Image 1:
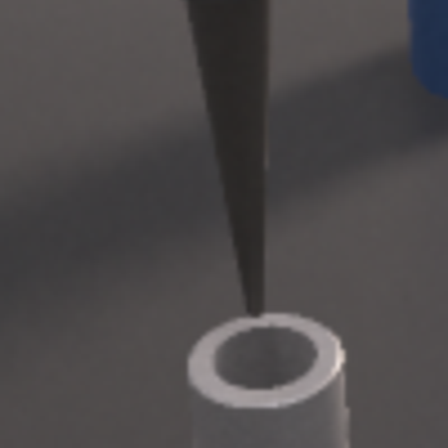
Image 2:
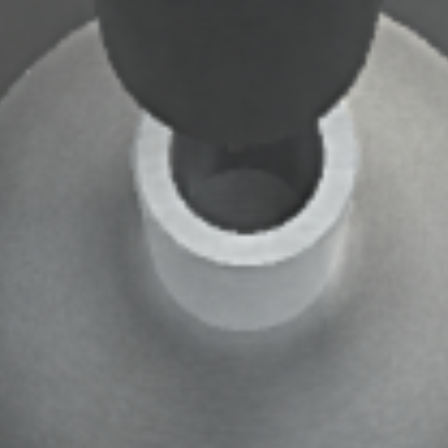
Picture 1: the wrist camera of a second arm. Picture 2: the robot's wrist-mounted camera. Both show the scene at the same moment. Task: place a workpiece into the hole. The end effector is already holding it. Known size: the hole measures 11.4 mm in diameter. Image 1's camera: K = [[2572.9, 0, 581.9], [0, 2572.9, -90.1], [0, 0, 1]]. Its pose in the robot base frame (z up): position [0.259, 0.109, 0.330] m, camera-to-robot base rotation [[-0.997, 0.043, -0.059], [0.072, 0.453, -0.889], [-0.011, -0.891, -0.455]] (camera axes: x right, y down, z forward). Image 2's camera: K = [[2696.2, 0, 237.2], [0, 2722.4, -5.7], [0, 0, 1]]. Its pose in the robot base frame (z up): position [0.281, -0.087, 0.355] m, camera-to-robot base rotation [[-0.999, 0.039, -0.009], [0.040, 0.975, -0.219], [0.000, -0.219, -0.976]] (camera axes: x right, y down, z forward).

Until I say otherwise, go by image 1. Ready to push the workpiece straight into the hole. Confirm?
Yes. It's lined up and straight, so push it straight in.
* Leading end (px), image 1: [255, 313]
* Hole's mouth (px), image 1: [264, 357]
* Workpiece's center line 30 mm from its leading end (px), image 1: [234, 71]
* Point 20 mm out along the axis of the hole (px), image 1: [251, 202]
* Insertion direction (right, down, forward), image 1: [0.01, 0.89, 0.45]
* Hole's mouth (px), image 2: [246, 155]
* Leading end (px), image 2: [237, 139]
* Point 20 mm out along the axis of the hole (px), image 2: [247, 105]
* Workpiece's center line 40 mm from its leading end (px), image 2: [237, 18]
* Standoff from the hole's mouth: 5.7 mm
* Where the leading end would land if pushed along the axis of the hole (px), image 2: [237, 152]
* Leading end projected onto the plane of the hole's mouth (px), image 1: [259, 356]
